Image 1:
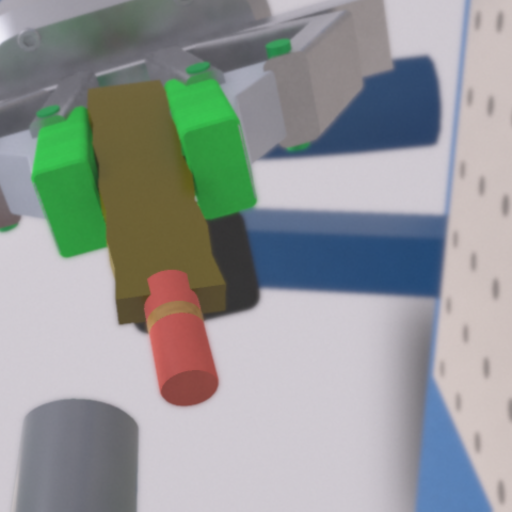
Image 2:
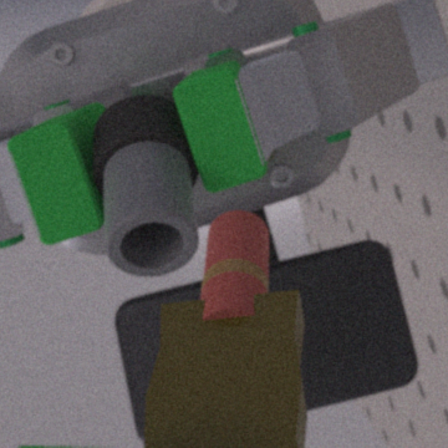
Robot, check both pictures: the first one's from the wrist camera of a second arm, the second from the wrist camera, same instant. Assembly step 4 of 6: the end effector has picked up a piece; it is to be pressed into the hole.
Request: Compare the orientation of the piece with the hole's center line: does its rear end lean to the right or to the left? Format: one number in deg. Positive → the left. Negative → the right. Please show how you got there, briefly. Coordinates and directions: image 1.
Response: Tip at [189, 388]
50 mm back along its center line: [137, 151]
If it were straight, that would be at [183, 120]
The difference has a component of 44.7 px to the left
At about 5.93 px/mm, that's 44.7 / 5.93 = 7.5 mm
Its rear end leans asin(7.5 / 50) = 9° that way, so its tip points to the right
Answer: 9
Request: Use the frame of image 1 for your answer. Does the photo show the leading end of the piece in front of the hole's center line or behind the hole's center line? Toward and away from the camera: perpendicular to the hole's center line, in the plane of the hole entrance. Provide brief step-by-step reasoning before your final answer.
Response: Image 1: tip at [189, 388], hole at [81, 425]
Image 2: tip at [238, 233], hole at [152, 246]
Let g be the gap along the axis, d the offset away from image 1's camera, and s the offset to the right in image 1
s ≈ 12.2 mm
In image 1 it looks 5.1 mm out along the axis: 0.89 g - 0.45 d + 0.04 s = 5.1
In image 2 it looks -0.4 mm out along the axis: 0.7 g - 0.69 d - 0.16 s = -0.4
Solving: g = 8.3 mm, d = 6.2 mm
Answer: behind
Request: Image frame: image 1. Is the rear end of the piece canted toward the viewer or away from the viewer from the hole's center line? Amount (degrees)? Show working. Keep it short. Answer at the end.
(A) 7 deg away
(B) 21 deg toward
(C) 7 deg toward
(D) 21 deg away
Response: Tip at [189, 388]
50 mm back along its center line: [137, 151]
If it were straight, that would be at [183, 120]
The difference has a component of 28.5 px away from the viewer
At about 4.49 px/mm, that's 28.5 / 4.49 = 6.3 mm
Its rear end leans asin(6.3 / 50) = 7° that way, so its tip points toward the viewer
Answer: A
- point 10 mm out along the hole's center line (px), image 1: [87, 345]
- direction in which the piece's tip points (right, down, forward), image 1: [0.12, 0.63, -0.77]
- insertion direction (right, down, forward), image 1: [-0.03, 0.72, -0.69]
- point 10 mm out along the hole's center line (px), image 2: [157, 303]
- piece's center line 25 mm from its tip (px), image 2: [228, 397]
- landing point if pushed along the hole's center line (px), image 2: [229, 186]
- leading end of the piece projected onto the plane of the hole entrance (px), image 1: [191, 457]
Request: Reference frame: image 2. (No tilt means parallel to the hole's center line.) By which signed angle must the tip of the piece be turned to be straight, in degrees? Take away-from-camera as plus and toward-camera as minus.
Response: -6°
